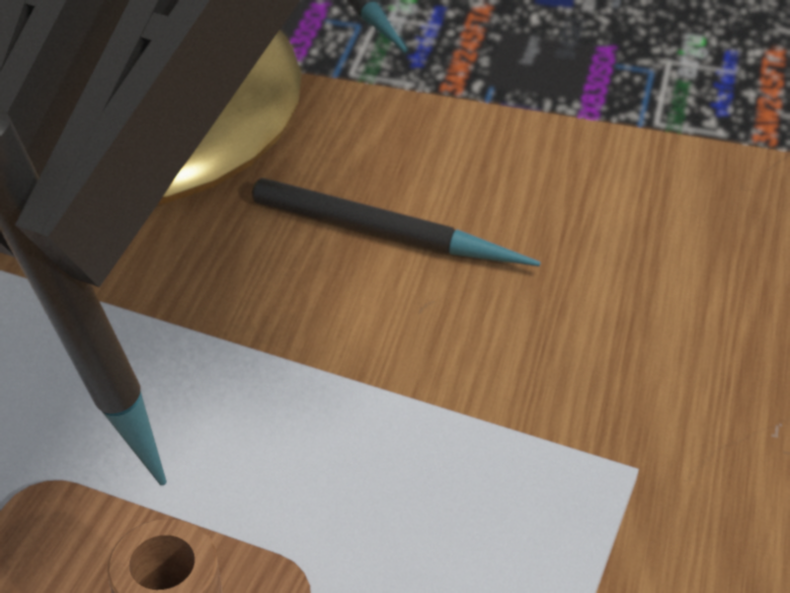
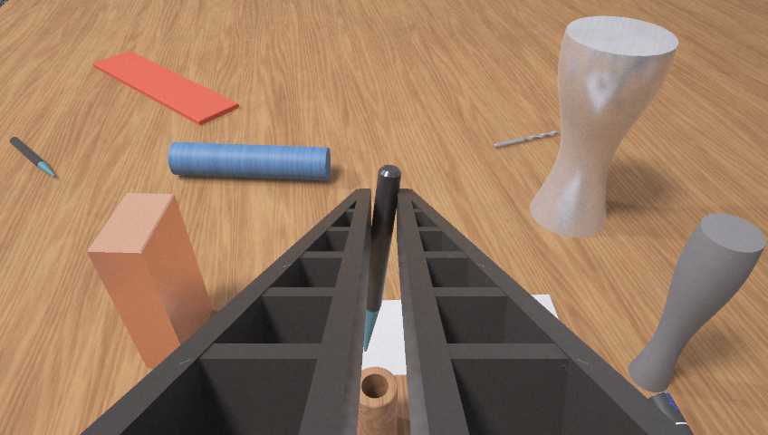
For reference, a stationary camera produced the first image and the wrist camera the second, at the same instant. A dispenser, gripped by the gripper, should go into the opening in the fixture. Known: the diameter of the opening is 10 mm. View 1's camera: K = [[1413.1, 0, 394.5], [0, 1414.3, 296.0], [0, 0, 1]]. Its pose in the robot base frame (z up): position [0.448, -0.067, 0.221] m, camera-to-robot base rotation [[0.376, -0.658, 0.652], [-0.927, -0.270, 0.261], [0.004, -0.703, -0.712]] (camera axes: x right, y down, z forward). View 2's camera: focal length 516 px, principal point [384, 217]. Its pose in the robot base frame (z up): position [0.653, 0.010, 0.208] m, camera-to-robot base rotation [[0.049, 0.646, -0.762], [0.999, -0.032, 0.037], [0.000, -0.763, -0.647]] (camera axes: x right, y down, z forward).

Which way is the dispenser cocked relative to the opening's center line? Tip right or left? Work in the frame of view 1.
right
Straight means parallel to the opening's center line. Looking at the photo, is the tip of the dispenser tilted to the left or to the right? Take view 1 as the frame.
To the right.
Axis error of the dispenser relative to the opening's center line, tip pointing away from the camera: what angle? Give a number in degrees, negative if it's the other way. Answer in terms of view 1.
1
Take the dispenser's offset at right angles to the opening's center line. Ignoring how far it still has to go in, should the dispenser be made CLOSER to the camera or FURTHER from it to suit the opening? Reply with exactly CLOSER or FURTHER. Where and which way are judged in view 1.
FURTHER
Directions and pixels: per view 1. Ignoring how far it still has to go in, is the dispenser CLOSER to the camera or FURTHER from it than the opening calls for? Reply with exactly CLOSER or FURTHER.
CLOSER
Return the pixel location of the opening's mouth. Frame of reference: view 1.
[162, 562]
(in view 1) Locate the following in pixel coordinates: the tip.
[162, 482]
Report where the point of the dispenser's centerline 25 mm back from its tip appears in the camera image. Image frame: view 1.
[108, 376]
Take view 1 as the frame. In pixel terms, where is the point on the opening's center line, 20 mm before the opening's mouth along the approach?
[146, 482]
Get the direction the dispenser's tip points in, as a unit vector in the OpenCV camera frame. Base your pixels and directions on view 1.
[0.16, 0.64, 0.75]
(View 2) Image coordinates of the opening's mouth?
[374, 385]
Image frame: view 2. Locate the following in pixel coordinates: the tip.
[365, 350]
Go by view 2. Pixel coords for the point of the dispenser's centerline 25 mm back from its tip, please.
[373, 294]
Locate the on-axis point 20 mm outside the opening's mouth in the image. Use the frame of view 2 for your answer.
[374, 353]
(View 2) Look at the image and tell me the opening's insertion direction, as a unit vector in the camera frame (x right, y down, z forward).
[0.00, 0.76, 0.65]
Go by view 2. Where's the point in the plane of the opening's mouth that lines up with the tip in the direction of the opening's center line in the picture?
[366, 385]
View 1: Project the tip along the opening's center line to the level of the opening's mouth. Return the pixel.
[179, 569]
